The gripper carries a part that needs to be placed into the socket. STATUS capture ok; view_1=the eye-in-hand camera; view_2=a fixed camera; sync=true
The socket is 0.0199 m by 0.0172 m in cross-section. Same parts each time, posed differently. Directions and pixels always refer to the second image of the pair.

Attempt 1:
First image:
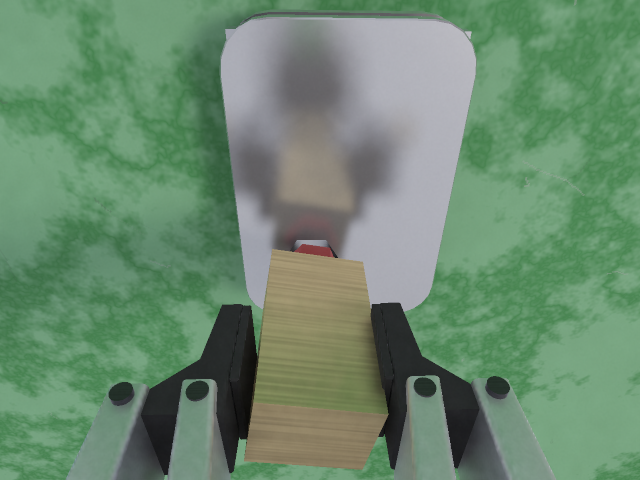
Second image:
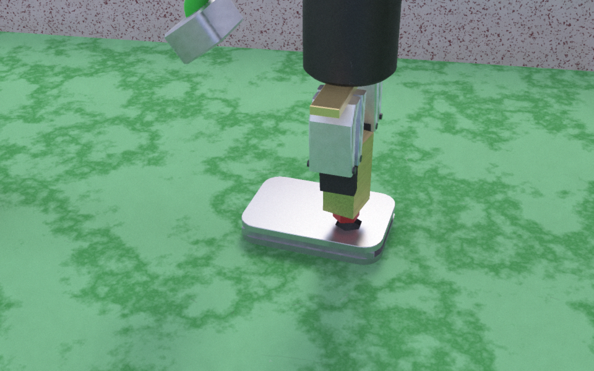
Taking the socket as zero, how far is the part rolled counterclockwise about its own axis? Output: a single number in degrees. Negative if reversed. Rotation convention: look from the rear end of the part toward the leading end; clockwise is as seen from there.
-10

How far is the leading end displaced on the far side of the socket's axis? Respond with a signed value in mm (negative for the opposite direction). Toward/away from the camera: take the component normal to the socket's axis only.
+0.5

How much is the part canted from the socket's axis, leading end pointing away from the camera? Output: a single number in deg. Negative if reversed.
0

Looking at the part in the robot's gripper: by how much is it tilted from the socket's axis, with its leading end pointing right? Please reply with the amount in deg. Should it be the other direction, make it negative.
0

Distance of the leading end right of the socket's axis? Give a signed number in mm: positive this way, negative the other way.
-2.1

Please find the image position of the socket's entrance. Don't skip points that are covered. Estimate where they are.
(348, 223)

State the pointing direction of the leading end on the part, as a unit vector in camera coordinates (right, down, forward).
[0.00, 0.84, 0.54]

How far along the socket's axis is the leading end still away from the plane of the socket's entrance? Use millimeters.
5.1 mm

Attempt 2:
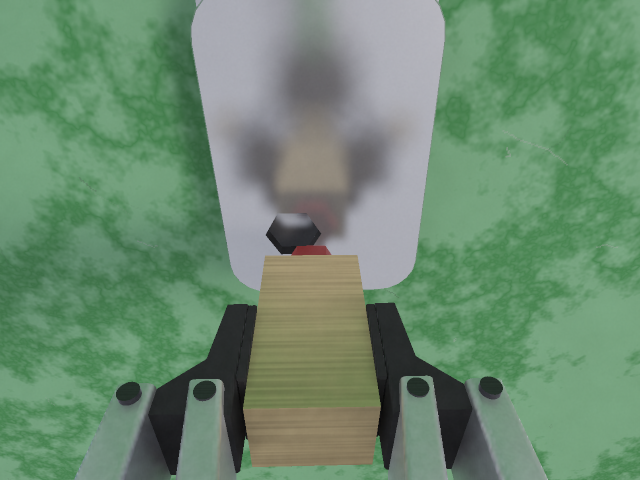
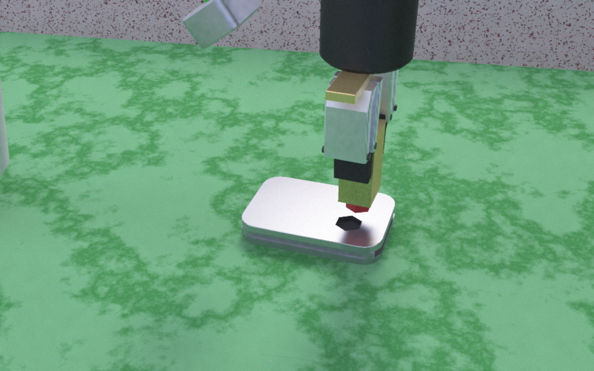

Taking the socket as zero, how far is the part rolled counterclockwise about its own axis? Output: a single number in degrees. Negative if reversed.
-2

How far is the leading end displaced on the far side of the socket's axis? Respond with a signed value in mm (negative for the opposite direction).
+5.1

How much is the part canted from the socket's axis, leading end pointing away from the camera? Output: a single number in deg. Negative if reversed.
0

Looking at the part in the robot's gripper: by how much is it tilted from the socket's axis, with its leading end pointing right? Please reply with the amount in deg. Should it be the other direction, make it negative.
0

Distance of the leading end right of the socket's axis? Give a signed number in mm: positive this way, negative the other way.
+6.4

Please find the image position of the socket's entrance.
(348, 223)

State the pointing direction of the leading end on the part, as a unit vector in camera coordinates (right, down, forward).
[0.00, 0.85, 0.53]

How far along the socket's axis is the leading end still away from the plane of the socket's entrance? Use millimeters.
11.1 mm
